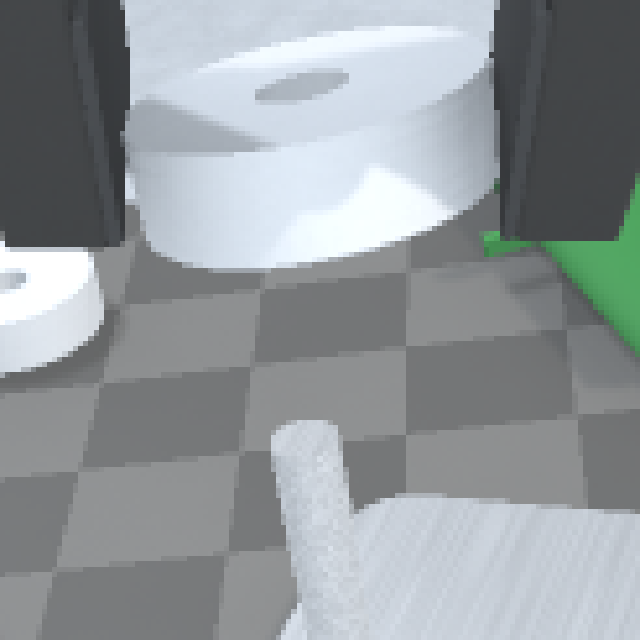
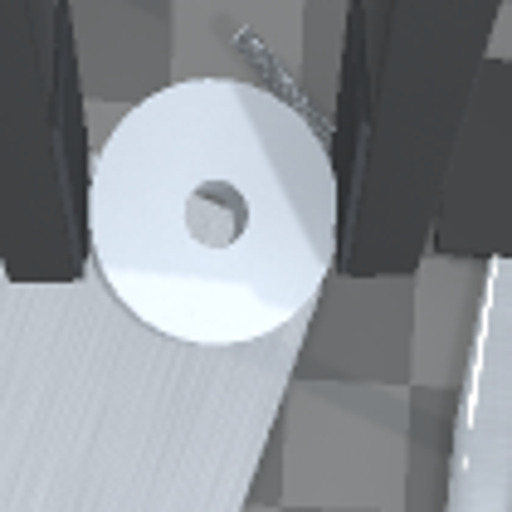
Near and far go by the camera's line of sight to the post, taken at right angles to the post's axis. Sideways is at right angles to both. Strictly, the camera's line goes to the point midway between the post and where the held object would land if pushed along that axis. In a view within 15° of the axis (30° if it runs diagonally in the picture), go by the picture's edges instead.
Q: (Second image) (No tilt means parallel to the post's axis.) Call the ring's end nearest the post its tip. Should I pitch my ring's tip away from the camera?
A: No.

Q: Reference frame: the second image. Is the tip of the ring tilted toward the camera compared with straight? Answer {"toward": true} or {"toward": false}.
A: {"toward": false}

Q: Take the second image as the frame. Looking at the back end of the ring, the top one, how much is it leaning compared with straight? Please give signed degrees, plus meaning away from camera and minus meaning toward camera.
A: -5°

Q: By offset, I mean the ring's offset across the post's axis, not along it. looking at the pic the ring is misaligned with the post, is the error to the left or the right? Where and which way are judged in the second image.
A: to the left

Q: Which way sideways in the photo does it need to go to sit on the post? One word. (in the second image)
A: right

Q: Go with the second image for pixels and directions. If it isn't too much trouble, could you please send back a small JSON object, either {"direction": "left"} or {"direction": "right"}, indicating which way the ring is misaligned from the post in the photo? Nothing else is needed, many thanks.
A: {"direction": "left"}

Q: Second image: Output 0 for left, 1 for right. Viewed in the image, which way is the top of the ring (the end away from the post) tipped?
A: 1

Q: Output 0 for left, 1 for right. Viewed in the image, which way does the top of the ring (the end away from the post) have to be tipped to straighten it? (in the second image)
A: 0

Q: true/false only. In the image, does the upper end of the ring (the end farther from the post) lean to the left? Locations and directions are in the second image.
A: false

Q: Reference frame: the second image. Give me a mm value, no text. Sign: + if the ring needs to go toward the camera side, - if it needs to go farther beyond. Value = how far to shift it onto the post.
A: -5.4

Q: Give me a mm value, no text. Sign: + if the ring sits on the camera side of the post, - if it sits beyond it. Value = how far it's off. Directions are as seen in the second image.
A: 5.4
